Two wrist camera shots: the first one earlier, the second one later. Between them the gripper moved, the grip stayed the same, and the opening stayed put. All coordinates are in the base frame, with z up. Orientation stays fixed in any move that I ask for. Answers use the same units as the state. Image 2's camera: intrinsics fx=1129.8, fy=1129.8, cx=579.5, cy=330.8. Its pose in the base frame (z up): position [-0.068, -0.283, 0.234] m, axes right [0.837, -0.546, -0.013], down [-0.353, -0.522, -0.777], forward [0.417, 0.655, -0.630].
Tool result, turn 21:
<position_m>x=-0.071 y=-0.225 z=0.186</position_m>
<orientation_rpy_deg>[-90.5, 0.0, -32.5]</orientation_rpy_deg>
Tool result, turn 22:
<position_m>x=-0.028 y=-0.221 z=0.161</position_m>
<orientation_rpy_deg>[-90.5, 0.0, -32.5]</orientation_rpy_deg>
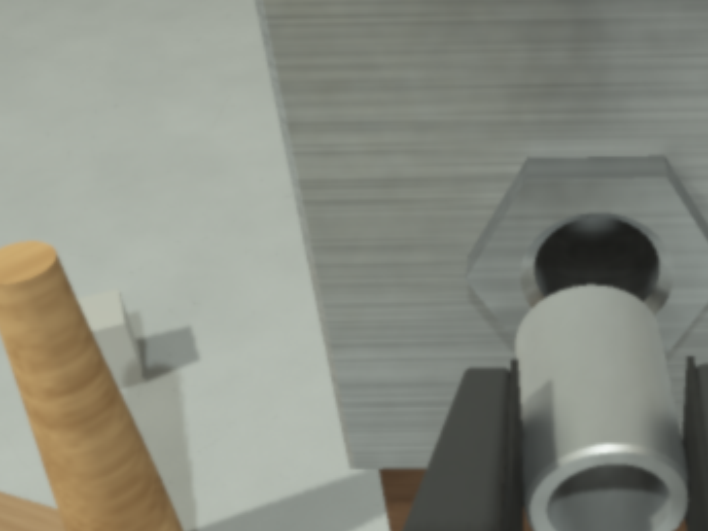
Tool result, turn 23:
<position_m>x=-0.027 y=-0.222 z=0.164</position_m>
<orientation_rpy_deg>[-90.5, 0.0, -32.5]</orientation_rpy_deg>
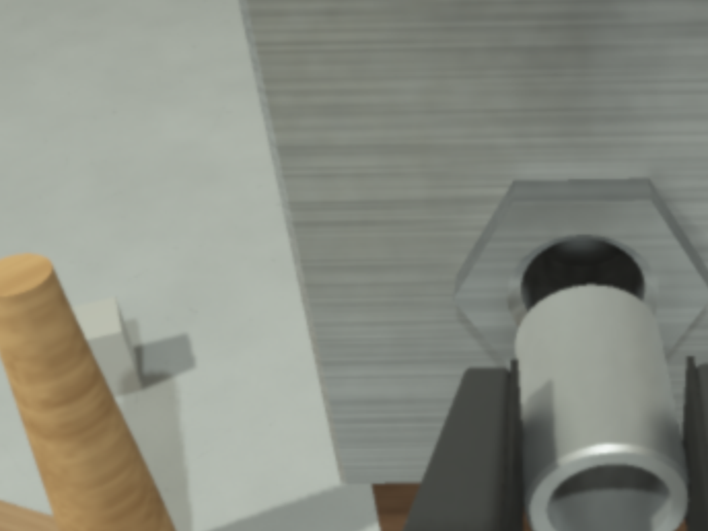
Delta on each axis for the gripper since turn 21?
x=0.044 y=0.003 z=-0.022
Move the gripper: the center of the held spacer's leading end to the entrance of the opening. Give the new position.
x=-0.014 y=-0.201 z=0.151
